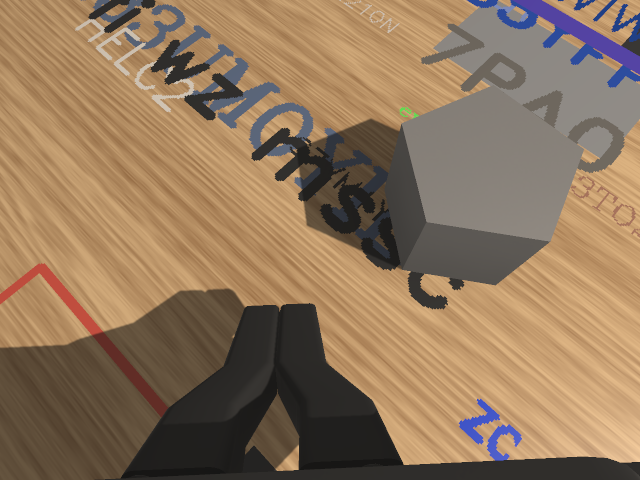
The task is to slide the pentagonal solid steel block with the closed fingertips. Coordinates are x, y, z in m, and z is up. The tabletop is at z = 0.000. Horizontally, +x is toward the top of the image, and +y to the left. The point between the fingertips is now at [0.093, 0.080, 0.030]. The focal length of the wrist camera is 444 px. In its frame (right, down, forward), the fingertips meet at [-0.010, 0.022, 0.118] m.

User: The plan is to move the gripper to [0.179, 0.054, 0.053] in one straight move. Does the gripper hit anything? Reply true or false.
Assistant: false

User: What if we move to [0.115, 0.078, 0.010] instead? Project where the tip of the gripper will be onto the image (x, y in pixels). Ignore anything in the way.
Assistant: [295, 267]
